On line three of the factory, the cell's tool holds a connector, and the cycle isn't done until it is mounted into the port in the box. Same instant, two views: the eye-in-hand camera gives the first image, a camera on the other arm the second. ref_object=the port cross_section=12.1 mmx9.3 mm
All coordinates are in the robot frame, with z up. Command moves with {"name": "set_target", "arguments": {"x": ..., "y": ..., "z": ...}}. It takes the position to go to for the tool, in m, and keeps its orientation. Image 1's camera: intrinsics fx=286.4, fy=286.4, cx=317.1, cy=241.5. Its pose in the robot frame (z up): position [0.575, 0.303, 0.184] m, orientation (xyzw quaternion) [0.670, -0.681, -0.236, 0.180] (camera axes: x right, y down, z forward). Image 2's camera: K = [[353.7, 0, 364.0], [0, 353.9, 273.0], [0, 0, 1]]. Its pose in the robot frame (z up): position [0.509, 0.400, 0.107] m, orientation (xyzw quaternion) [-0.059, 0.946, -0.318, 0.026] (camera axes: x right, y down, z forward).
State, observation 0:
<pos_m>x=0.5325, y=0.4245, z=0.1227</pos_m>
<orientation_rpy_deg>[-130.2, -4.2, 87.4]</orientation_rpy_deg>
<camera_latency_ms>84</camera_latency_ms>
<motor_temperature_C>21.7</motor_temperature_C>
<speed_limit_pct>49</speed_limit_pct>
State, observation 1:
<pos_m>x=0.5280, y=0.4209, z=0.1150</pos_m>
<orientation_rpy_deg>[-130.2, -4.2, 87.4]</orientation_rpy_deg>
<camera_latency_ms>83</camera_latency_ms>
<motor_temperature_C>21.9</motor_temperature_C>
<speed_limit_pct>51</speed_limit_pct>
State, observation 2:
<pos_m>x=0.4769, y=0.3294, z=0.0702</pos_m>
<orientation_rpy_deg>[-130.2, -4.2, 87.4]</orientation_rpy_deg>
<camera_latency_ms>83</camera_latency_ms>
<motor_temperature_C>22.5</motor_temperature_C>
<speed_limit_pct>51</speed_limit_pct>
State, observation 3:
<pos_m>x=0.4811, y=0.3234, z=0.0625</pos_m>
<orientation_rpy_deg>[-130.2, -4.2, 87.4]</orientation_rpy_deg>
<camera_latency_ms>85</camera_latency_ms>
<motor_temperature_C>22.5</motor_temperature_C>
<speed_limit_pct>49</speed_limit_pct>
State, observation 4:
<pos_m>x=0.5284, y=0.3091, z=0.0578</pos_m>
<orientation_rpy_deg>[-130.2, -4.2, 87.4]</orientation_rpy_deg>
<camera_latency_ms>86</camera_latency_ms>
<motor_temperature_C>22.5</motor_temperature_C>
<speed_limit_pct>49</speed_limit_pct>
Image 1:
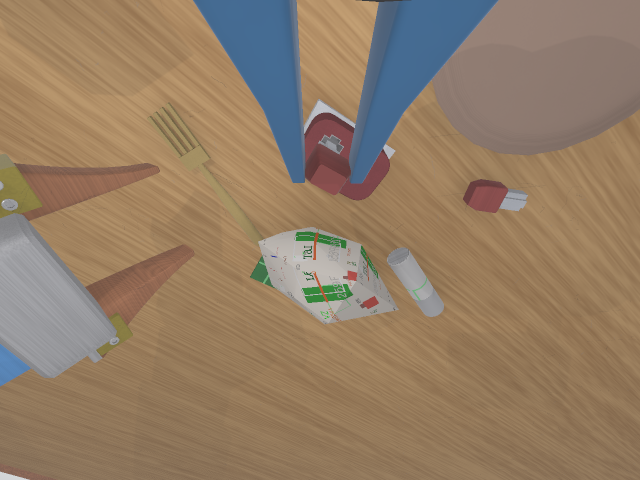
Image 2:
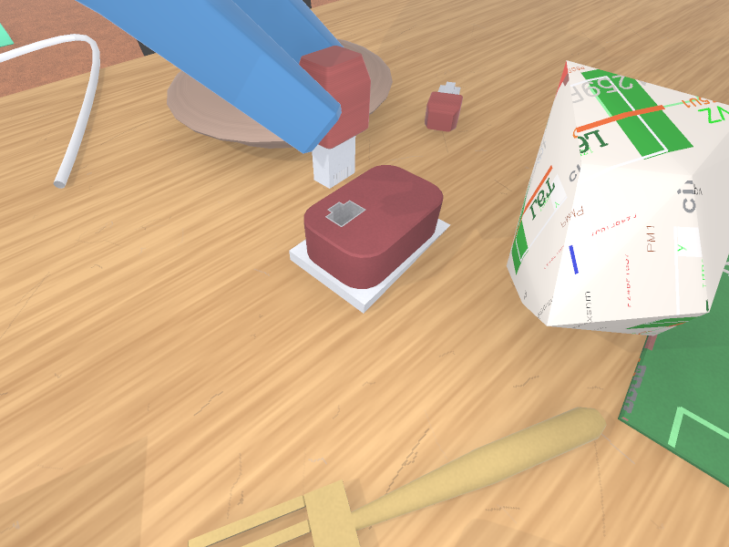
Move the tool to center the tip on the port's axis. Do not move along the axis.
{"name": "set_target", "arguments": {"x": 0.5253, "y": 0.3061, "z": 0.0574}}
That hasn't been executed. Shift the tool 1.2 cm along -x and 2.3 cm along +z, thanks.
{"name": "set_target", "arguments": {"x": 0.5164, "y": 0.3091, "z": 0.0808}}
